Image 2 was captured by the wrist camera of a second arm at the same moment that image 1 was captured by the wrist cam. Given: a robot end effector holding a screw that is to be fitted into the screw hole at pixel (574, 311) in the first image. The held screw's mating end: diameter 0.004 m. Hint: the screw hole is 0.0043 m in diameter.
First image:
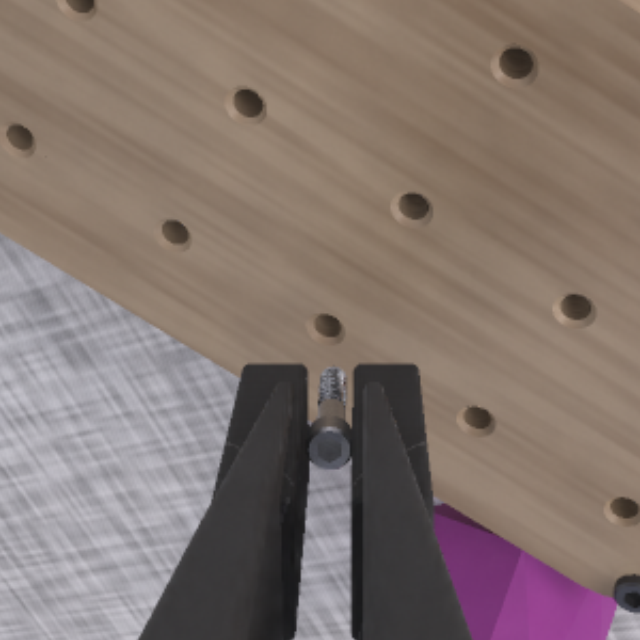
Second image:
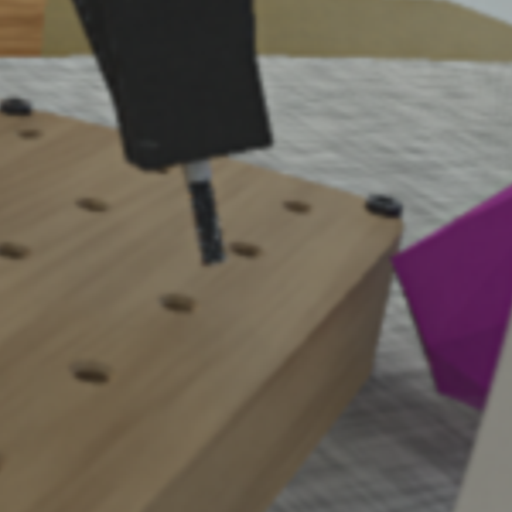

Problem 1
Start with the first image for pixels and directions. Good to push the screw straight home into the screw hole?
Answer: Not yet. Tilt the screw's back end 10° left and 21° farther from the camera, pivoting on its tip. Move the screw 29.4 mm right and 22.2 mm closer to the camera. Then slide it straight in.
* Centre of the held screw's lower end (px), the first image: [333, 378]
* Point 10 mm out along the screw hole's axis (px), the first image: [564, 355]
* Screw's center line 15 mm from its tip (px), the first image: [331, 421]
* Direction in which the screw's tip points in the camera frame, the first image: [0.00, -0.27, 0.96]
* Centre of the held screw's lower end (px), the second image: [214, 262]
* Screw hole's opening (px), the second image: [93, 204]
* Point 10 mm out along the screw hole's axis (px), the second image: [99, 146]
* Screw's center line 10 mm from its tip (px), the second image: [201, 191]
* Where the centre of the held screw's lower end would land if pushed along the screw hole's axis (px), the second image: [208, 298]
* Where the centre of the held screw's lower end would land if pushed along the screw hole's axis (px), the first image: [343, 355]
